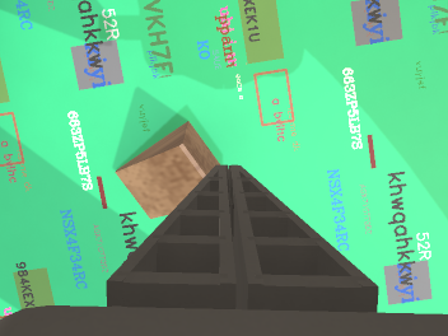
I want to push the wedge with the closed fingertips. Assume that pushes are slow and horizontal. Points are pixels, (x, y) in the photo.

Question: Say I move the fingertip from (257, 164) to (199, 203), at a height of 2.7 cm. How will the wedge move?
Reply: It slides, and turns clockwise by about 35° (seen from above).

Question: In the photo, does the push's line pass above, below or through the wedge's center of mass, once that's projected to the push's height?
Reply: Below it

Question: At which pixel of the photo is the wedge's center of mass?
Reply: (177, 171)
